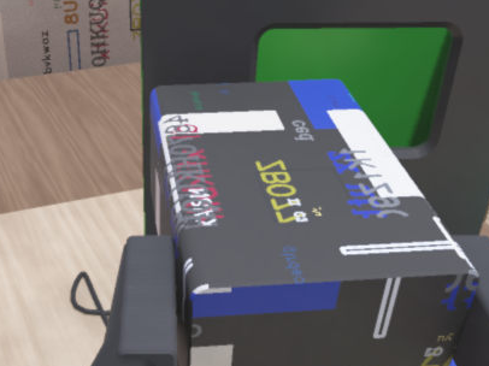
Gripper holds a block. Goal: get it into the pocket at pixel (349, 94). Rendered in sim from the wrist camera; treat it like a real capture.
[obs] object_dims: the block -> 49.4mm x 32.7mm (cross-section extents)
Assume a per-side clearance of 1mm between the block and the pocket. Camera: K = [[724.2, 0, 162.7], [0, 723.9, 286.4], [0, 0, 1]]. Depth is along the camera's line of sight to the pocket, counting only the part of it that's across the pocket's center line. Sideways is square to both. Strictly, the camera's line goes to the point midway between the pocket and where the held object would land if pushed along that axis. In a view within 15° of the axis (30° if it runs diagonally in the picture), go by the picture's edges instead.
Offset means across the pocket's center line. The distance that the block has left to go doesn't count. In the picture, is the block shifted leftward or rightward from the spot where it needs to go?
It's shifted leftward.
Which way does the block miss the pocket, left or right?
left
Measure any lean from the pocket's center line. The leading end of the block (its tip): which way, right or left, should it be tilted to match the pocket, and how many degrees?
Right, 2°
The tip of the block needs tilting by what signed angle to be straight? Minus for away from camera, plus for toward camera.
-4°
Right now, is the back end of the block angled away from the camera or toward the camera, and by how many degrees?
Away from the camera, 4 degrees
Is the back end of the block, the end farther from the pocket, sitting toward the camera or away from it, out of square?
Away from it
